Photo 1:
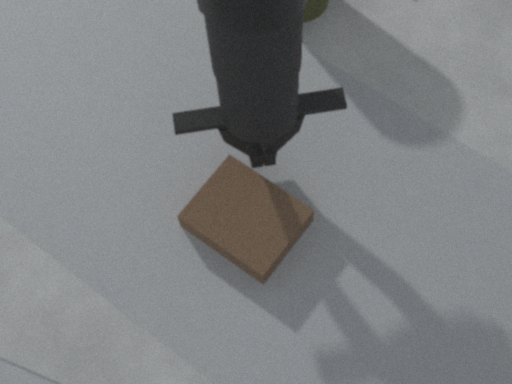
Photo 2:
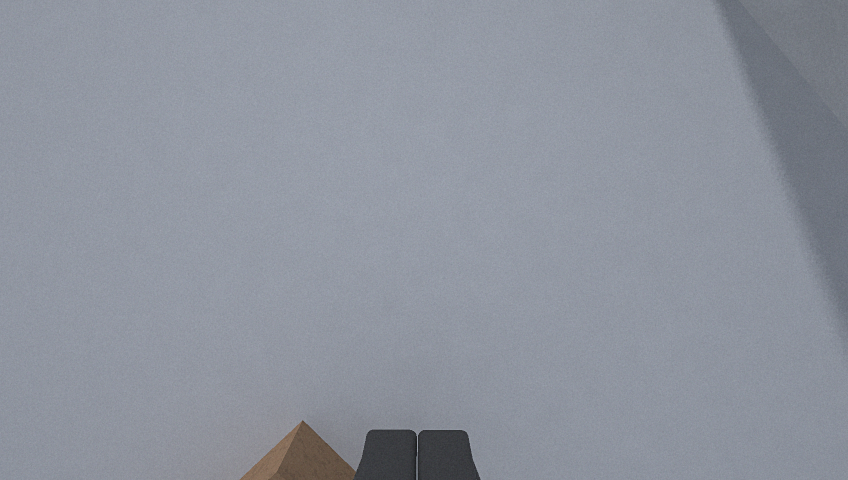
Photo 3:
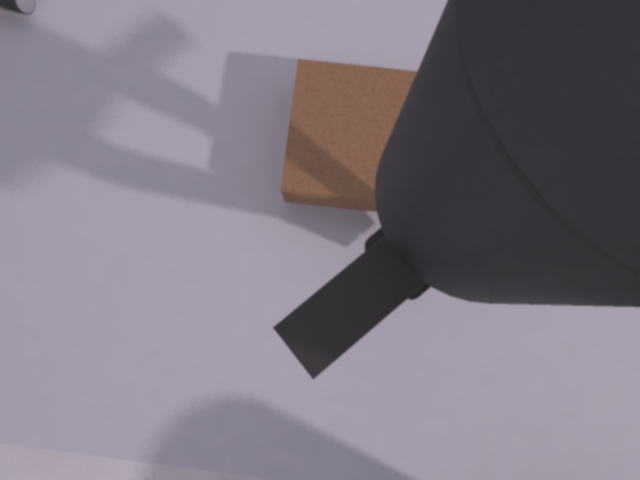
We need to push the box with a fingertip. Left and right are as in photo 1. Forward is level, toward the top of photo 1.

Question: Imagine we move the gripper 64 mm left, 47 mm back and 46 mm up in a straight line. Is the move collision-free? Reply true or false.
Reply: false
